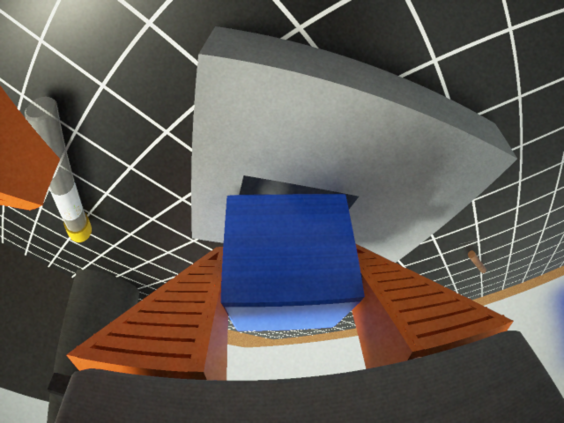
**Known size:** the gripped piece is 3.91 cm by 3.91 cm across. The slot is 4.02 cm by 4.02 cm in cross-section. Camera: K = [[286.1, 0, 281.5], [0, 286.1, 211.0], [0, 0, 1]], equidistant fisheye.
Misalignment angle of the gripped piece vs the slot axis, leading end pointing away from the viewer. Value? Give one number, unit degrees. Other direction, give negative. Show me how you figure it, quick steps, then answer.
If it were straight, the gripped piece would be seen about 58° from end-on
It's seen about 59° from end-on
Its back end leans 59 - 58 = 1° away from the viewer, so its leading end points toward the viewer
=> -1

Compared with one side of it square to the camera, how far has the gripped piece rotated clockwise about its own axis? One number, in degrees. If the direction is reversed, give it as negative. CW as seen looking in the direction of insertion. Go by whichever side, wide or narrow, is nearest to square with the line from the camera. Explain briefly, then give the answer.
Across its leading end, its midline runs from (235, 224) to (331, 222)
Square to the camera, that would run from (236, 226) to (332, 220)
So it's rolled about 5° clockwise
=> 5

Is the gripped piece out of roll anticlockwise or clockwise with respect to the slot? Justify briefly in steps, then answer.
Across its leading end, its midline runs from (235, 224) to (331, 222)
Matched to the slot, that would run from (235, 218) to (328, 227)
So it's rolled about 12° anticlockwise
=> Anticlockwise

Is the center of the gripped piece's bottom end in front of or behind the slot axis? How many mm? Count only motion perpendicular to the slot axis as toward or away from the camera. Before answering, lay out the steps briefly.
Leading end at (284, 223), slot at (288, 218)
Gap along the axis ≈ 1.3 mm
Pushed straight in, it lands at (284, 220)
Its miss has a component of 2.5 px away from the viewer
Scale that way ≈ 1.41 px/mm
Offset = 2.5 / 1.41 = 1.8 mm
=> Behind, 1.8 mm

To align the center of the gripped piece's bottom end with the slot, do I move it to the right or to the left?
Right

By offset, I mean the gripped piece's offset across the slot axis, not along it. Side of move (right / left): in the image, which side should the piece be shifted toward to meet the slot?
Right

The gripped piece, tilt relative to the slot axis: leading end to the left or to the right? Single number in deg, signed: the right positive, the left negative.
-3
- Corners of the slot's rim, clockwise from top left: (243, 175), (359, 196), (318, 247), (229, 235)
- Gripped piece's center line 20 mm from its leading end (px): (286, 272)
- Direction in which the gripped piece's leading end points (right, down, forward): [-0.05, -0.83, 0.55]
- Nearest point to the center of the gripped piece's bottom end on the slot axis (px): (288, 221)
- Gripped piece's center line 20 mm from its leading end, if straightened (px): (283, 272)
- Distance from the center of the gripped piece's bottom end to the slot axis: 2.3 mm
